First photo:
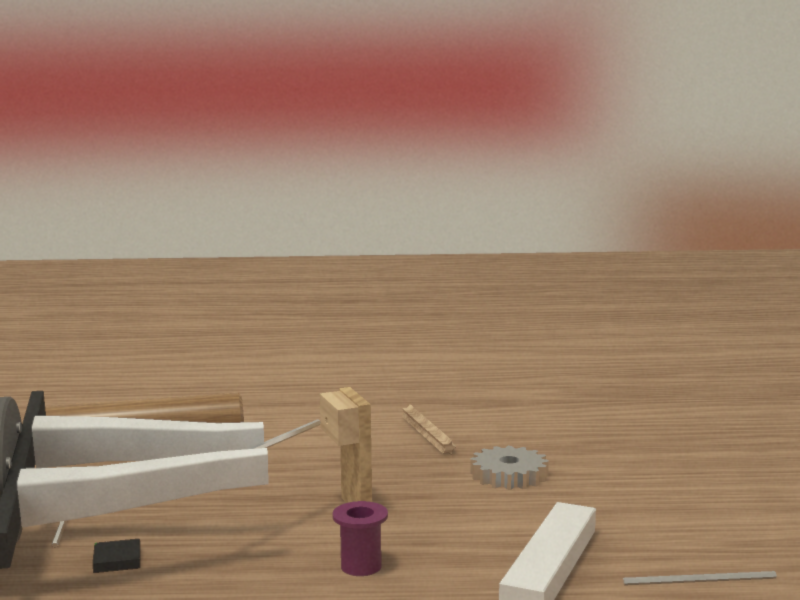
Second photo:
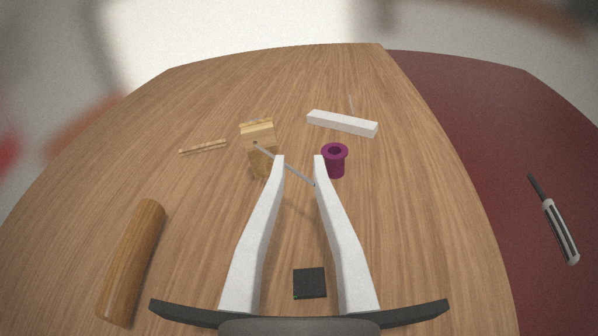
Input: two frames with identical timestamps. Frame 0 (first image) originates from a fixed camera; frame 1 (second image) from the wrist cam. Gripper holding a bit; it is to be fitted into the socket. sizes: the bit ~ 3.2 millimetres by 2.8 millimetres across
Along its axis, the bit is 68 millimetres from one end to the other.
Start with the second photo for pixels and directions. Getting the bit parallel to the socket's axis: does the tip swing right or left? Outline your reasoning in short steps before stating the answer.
Tip at [256, 145]
50 mm back along its center line: [296, 172]
If it were straight, that would be at [261, 186]
The difference has a component of 37.5 px right
At about 1.51 px/mm, that's 37.5 / 1.51 = 24.8 mm
Its tail end leans asin(24.8 / 50) = 30° that way, so its tip points left
Answer: Right

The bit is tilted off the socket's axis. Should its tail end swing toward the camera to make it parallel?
No

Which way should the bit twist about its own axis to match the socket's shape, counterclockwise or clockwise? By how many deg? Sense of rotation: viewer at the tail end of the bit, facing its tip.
Can't tell exactly from this view: probably between 9° clockwise and 52° counterclockwise. A closer look or another angle would help.

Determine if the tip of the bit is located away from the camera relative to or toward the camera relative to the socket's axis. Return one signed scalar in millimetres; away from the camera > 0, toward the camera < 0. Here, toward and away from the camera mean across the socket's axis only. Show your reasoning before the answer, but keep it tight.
The second photo: tip at [256, 145], socket at [255, 142]
The first photo: tip at [318, 422], socket at [326, 420]
Let g be the gap along the axis, d the offset away from the second photo's camera, and s the offset to the right in the second photo
s ≈ 0.7 mm
In the second photo it looks 2.2 mm out along the axis: 0.53 g + 0.85 d = 2.2
In the first photo it looks 3.8 mm out along the axis: 0.96 g + 0.14 d - 0.26 s = 3.8
Solving: g = 4.1 mm, d = 0.0 mm
Answer: 0.0
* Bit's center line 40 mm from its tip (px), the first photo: [261, 446]
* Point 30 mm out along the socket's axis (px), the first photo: [267, 428]
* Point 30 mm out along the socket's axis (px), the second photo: [257, 164]
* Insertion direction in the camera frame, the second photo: [-0.21, -0.61, 0.76]
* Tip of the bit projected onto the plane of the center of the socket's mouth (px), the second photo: [255, 142]
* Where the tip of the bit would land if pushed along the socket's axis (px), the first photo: [326, 421]

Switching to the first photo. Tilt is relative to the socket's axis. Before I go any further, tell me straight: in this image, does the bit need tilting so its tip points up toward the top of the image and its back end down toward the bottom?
No

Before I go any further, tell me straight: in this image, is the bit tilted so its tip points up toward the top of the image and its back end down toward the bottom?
Yes
